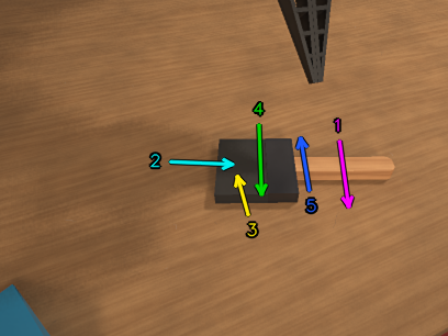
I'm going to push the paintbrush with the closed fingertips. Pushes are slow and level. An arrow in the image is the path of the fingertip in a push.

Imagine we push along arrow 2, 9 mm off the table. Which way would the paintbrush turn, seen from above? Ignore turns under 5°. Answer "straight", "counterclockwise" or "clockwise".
straight
